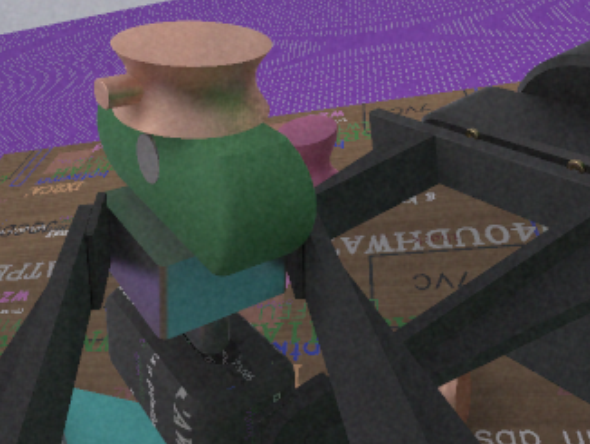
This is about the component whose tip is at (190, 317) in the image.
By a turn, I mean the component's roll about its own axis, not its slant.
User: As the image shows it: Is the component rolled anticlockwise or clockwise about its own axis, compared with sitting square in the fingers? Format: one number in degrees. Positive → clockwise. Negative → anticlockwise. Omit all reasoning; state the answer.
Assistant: -28.5
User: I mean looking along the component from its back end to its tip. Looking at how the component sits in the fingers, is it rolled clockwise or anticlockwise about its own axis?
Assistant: anticlockwise
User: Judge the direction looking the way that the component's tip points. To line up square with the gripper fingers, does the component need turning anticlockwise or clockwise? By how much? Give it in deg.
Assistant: clockwise, 28.5 degrees
